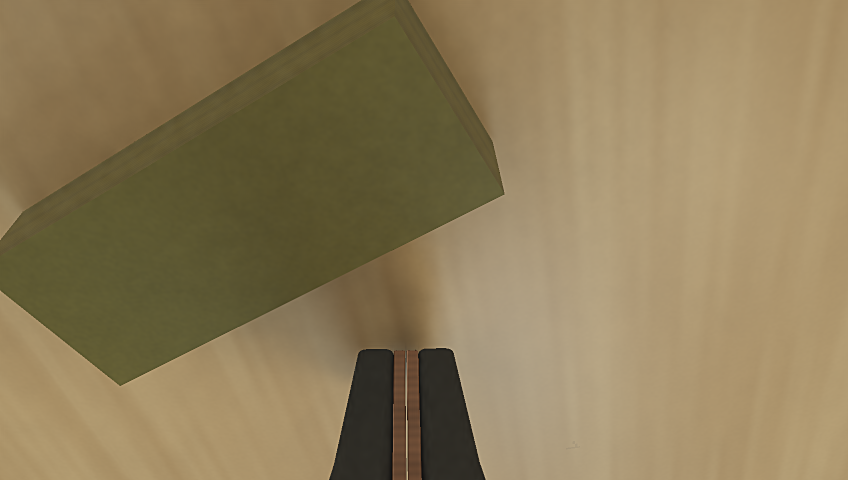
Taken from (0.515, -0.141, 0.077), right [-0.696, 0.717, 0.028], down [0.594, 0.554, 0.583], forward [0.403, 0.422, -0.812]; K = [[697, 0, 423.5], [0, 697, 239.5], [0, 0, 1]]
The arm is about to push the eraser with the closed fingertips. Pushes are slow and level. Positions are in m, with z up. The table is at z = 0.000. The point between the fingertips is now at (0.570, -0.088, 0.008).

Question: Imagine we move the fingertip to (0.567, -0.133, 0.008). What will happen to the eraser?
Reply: It slides, and turns clockwise by about 30° (seen from above).
